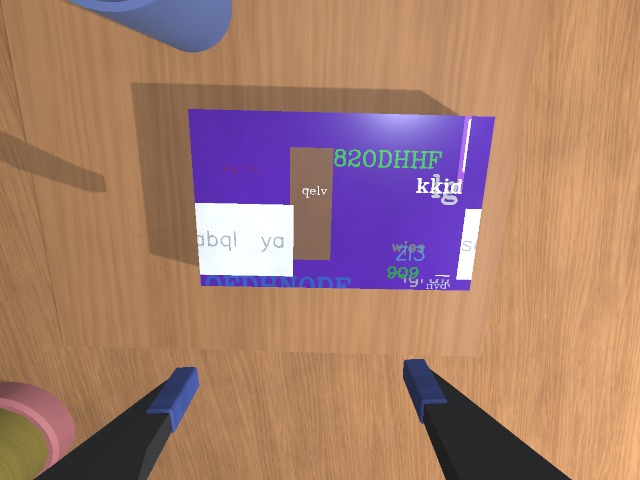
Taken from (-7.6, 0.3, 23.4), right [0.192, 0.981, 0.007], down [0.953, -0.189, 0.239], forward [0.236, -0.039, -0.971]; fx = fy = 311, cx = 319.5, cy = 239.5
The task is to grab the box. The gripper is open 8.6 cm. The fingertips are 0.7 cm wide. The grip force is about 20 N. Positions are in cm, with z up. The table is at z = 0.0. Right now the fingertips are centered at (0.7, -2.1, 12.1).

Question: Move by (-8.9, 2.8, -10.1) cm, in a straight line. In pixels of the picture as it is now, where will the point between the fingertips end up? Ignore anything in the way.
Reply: (322, 152)

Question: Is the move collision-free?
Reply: No.

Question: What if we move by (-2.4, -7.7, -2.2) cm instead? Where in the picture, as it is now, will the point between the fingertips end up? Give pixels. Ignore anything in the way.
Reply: (136, 329)

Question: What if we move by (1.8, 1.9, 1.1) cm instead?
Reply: (354, 420)
